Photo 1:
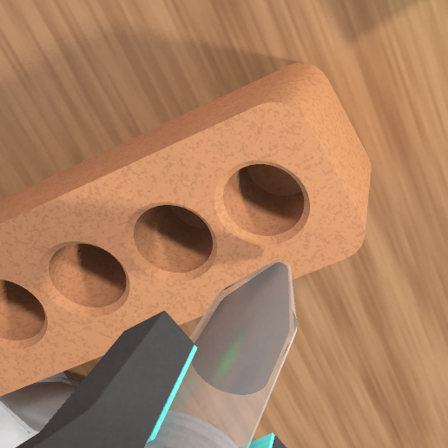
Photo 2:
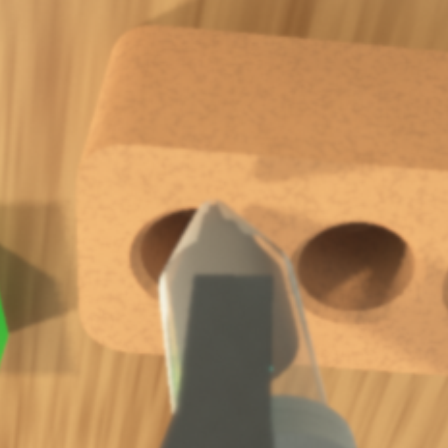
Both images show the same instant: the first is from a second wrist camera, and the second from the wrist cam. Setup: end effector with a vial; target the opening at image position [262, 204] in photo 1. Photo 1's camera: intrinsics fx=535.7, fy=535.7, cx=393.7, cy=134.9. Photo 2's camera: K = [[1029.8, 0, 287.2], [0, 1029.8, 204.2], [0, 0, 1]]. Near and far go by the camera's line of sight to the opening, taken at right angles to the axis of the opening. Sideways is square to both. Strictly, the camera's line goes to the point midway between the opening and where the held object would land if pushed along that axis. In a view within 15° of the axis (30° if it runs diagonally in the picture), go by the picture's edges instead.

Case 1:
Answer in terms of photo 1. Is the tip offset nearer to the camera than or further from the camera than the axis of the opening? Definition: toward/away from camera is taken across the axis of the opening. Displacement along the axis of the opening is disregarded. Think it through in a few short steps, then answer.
Photo 1: tip at [281, 266], opening at [262, 204]
Photo 2: tip at [213, 211], opening at [199, 262]
Let g be the gap along the axis, d the offset away from photo 1's camera, and s the offset to the right in photo 1
s ≈ 10.5 mm
In photo 1 it looks 12.6 mm out along the axis: 0.52 g + 0.85 d - 0.06 s = 12.6
In photo 2 it looks -8.4 mm out along the axis: 0.65 g - 0.53 d - 0.55 s = -8.4
Solving: g = 5.8 mm, d = 12.0 mm
=> further

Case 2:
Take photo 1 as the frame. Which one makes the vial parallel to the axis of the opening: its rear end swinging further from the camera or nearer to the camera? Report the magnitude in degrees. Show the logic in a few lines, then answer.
If it were straight, the vial would be seen about 36° from end-on
It's seen about 44° from end-on
Its rear end leans 44 - 36 = 8° further from the camera, so its tip points nearer to the camera
=> 8 degrees nearer

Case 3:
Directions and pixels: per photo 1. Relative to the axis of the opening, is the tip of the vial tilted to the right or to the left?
right
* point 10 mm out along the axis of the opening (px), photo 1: [252, 224]
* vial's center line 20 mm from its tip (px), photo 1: [251, 324]
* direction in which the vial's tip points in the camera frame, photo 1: [0.15, -0.43, 0.89]
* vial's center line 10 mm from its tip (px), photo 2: [221, 250]
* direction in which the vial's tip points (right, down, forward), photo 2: [-0.17, -0.60, 0.78]
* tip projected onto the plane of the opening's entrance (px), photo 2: [215, 190]
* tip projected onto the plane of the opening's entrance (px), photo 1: [285, 254]
